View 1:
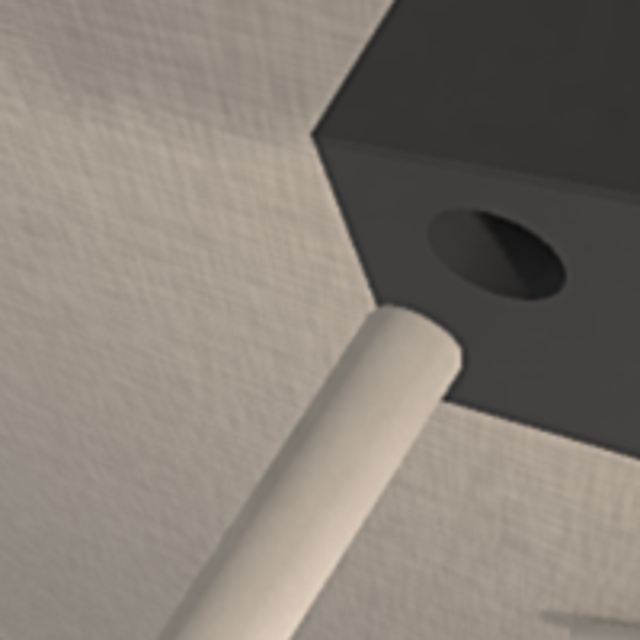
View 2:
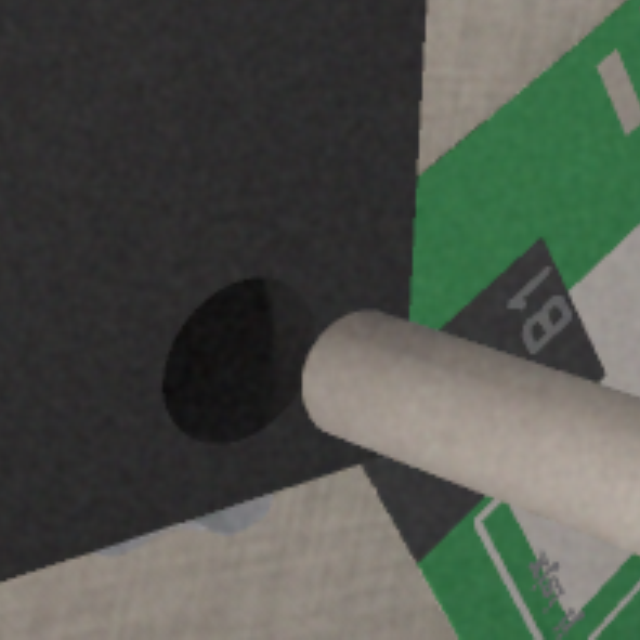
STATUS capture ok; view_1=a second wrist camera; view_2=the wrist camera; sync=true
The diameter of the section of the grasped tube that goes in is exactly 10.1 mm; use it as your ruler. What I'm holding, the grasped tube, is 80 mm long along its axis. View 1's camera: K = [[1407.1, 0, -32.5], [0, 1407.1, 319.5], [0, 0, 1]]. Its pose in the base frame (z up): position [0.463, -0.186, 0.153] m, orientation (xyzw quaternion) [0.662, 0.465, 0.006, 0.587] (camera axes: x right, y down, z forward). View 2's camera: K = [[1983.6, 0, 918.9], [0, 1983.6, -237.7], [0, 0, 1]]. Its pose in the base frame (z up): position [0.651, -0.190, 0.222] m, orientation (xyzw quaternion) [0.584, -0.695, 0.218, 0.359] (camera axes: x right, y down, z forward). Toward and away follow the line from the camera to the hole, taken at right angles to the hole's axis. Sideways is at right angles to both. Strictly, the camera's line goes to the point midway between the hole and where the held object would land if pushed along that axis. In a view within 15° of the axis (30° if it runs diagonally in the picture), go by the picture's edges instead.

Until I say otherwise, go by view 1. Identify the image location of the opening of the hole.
(494, 255)
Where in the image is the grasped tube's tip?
(418, 334)
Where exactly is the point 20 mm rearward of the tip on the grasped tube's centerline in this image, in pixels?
(311, 500)
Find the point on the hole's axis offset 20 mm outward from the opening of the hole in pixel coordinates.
(404, 419)
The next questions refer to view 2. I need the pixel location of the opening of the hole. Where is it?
(241, 360)
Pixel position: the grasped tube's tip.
(347, 369)
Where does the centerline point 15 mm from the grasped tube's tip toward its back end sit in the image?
(472, 414)
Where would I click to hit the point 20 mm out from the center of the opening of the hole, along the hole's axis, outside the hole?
(379, 440)
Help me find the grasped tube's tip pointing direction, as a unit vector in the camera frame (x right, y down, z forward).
[-0.81, -0.06, 0.58]
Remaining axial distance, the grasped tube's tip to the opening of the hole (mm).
9.9 mm
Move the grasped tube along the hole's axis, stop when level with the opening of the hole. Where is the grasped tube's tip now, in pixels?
(281, 332)
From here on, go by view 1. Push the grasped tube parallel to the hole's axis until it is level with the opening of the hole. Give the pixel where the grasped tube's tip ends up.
(461, 256)
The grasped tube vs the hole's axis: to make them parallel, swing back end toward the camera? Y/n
Yes
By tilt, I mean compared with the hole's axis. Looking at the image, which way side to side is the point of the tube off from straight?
Right
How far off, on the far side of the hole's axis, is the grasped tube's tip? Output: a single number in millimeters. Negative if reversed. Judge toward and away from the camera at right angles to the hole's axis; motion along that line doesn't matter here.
2.9
